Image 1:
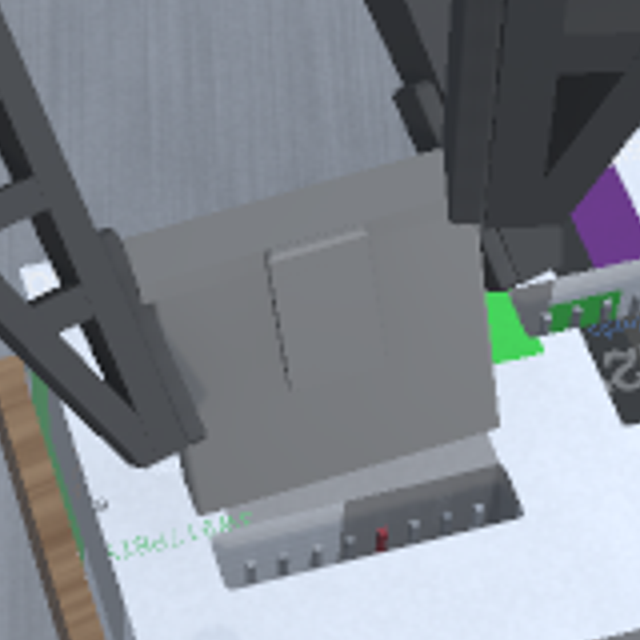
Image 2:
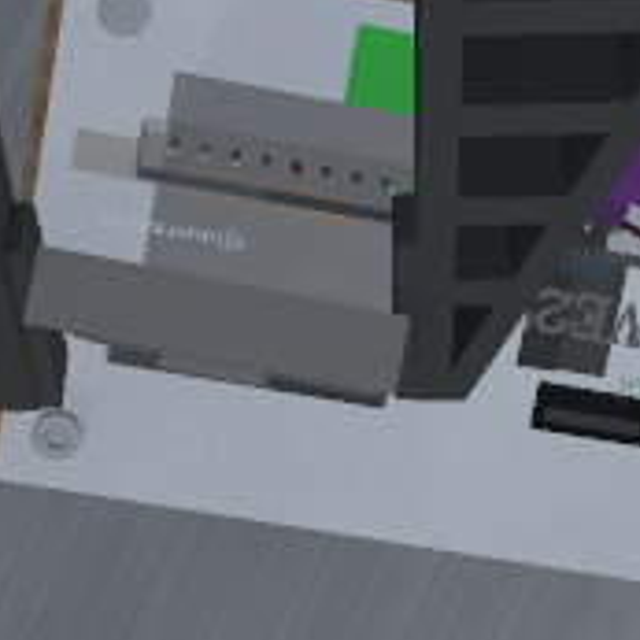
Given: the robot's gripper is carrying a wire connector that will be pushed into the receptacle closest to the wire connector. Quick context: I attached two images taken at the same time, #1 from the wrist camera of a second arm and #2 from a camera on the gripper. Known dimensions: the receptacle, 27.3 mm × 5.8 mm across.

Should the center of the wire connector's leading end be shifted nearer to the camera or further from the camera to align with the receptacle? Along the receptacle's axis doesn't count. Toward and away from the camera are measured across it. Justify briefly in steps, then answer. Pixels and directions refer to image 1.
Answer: Leading end at [341, 453], receptacle at [367, 526]
Gap along the axis ≈ 8.0 mm
Pushed straight in, it lands at [336, 503]
Its miss has a component of 19.5 px further from the camera
Scale that way ≈ 9.79 px/mm
Offset = 19.5 / 9.79 = 2.0 mm
Answer: Nearer
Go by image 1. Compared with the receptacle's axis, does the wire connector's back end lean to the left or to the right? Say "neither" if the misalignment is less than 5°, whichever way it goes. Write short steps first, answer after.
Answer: Leading end at [341, 453]
20 mm back along its center line: [313, 280]
If it were straight, that would be at [355, 316]
The difference has a component of 46.1 px to the left
At about 12.48 px/mm, that's 46.1 / 12.48 = 3.7 mm
Its back end leans asin(3.7 / 20) = 11° that way, so its leading end points to the right
Answer: Left
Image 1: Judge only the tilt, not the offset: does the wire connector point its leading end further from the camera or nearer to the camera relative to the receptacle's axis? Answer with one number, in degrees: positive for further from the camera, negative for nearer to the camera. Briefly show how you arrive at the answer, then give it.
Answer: Leading end at [341, 453]
20 mm back along its center line: [313, 280]
If it were straight, that would be at [355, 316]
The difference has a component of 35.7 px further from the camera
At about 10.08 px/mm, that's 35.7 / 10.08 = 3.5 mm
Its back end leans asin(3.5 / 20) = 10° that way, so its leading end points nearer to the camera
Answer: -10
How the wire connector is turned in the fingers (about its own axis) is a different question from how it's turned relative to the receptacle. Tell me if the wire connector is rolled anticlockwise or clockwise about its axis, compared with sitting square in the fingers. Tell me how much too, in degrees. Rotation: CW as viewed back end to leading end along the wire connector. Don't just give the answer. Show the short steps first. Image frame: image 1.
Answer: Across its leading end, its midline runs from [190, 497] to [491, 408]
Square in the fingers, that would run from [202, 520] to [477, 388]
So it's rolled about 12° clockwise
Answer: 12° clockwise
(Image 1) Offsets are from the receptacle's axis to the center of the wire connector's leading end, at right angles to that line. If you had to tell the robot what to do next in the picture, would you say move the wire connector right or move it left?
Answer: I'd say move it right.
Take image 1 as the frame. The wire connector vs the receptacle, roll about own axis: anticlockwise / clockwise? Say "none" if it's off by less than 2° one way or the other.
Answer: none
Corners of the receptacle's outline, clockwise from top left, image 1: [207, 535], [503, 462], [526, 517], [226, 591]
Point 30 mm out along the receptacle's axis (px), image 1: [391, 325]
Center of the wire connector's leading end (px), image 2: [237, 339]
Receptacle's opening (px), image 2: [250, 356]
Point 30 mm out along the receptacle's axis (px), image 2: [254, 434]
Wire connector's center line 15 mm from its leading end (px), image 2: [227, 329]
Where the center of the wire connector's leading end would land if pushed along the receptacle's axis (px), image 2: [237, 323]
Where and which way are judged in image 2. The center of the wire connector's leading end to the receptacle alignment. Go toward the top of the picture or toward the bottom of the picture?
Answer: Down
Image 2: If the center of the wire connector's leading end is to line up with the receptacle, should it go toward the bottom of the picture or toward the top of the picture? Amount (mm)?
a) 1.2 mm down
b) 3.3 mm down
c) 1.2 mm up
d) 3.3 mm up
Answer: b
